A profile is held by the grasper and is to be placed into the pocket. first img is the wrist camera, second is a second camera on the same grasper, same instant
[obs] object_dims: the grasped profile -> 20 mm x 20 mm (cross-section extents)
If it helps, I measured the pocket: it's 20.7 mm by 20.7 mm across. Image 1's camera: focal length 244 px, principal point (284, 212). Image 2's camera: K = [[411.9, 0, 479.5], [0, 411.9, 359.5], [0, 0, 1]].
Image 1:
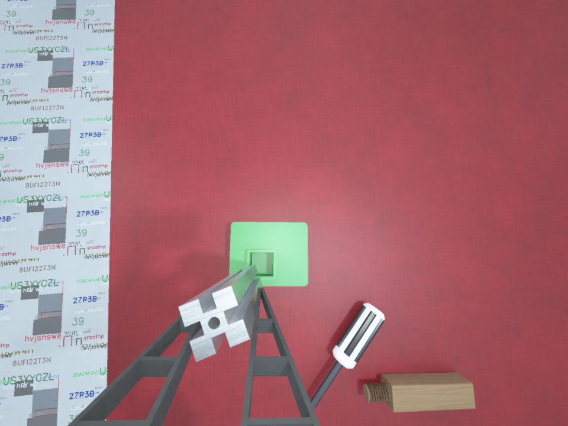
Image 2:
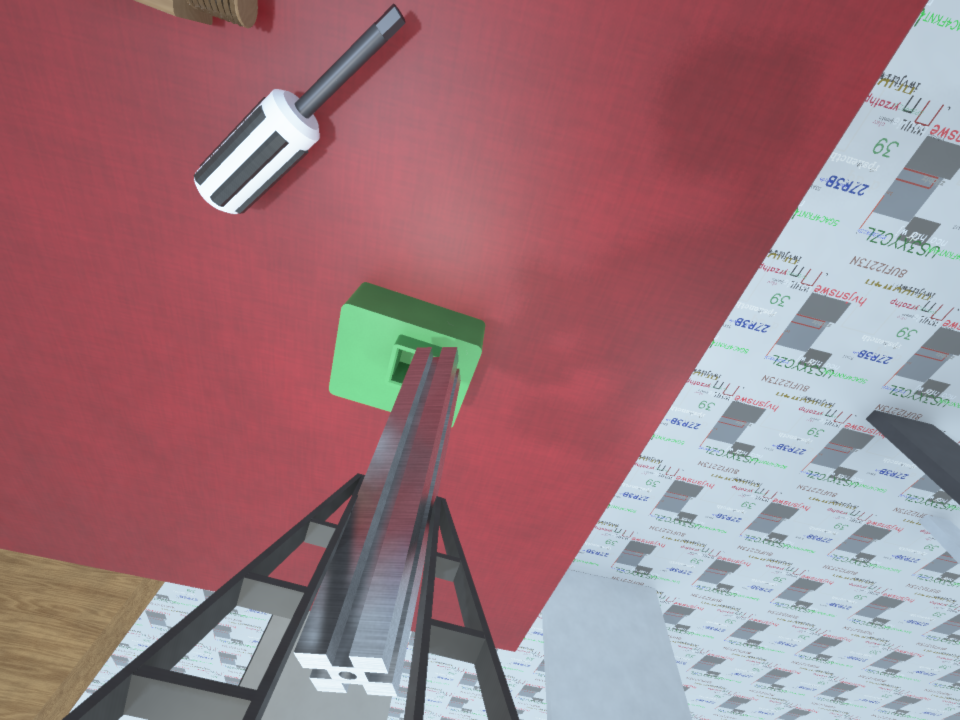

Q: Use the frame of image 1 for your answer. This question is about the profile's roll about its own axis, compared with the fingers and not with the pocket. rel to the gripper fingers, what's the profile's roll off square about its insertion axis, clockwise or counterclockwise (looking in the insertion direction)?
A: counterclockwise

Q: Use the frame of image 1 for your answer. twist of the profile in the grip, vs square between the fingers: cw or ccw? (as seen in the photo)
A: ccw

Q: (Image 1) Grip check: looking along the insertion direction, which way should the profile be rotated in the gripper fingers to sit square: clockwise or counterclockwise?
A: Clockwise

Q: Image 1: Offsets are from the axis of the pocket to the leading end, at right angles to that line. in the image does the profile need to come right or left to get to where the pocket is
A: right

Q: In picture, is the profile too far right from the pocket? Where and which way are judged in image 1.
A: No

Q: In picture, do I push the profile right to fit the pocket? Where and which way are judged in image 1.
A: Yes

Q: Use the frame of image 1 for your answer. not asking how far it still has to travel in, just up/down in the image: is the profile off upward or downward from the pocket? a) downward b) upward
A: a

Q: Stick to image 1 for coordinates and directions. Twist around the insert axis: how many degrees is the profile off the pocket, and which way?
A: 21°, counterclockwise
